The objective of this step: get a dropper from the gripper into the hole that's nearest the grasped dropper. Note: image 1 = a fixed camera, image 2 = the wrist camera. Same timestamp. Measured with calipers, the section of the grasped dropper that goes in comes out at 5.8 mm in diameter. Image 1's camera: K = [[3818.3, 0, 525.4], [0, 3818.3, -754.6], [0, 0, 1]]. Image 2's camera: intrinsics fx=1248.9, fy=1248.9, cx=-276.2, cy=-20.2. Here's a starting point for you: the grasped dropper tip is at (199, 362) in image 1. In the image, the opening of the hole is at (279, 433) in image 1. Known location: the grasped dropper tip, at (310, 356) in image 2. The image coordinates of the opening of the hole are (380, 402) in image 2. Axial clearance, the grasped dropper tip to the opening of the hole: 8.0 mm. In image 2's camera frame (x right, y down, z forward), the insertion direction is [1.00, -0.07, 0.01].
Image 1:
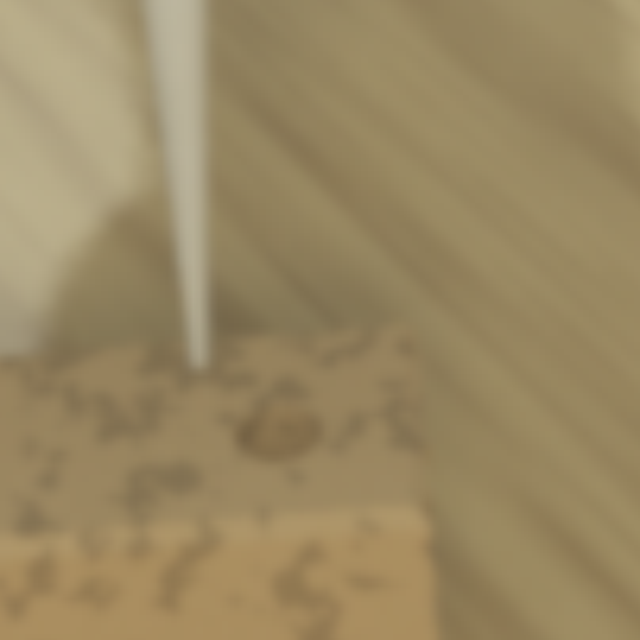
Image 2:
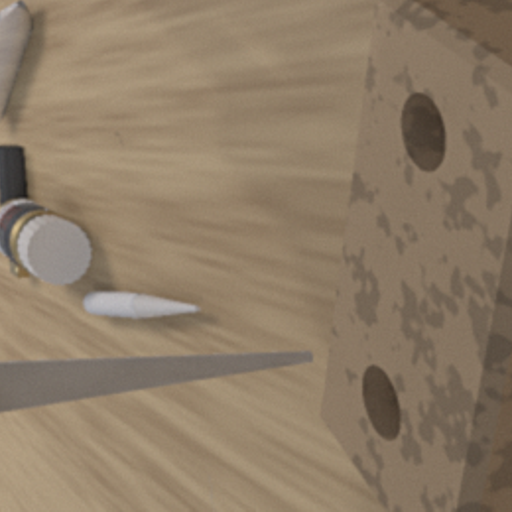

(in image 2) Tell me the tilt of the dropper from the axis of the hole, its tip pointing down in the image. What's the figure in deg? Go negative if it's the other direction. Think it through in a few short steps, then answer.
Tip at (310, 356)
30 mm back along its center line: (28, 383)
If it were straight, that would be at (26, 376)
The difference has a component of 7.9 px down in the image
At about 10.08 px/mm, that's 7.9 / 10.08 = 0.8 mm
Its rear end leans asin(0.8 / 30) = 2° that way, so its tip points up in the image
=> -2

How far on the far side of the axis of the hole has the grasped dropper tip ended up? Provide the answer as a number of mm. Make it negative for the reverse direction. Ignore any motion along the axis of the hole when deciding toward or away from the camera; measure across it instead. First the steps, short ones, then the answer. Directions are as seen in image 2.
Image 2: tip at (310, 356), hole at (380, 402)
Image 1: tip at (199, 362), hole at (279, 433)
Let g be the gap along the axis, d the offset away from image 2's camera, and s the offset downward in image 2
s ≈ -5.1 mm
In image 2 it looks 5.6 mm out along the axis: 0.9 g + 0.43 d + 0.01 s = 5.6
In image 1 it looks 6.4 mm out along the axis: 0.81 g - 0.47 d + 0.36 s = 6.4
Solving: g = 8.0 mm, d = -3.7 mm
=> -3.7

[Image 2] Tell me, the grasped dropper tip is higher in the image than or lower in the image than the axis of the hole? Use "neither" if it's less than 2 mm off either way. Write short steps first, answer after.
Tip at (310, 356), hole at (380, 402)
Gap along the axis ≈ 8.0 mm
Pushed straight in, it lands at (386, 351)
Its miss has a component of 51.5 px up in the image
Scale that way ≈ 10.12 px/mm
Offset = 51.5 / 10.12 = 5.1 mm
=> Higher
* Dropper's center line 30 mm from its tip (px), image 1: (177, 48)
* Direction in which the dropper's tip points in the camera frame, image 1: [0.03, 0.95, 0.30]
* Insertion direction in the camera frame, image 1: [0.04, 0.94, 0.33]
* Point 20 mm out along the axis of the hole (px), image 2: (194, 415)
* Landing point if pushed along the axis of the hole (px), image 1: (205, 441)

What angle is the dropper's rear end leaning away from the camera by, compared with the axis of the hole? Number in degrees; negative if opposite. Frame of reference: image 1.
1

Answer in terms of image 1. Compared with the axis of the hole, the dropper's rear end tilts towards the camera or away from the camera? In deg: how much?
Away, 1°

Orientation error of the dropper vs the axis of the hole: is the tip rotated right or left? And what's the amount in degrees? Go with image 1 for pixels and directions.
Left, 1°
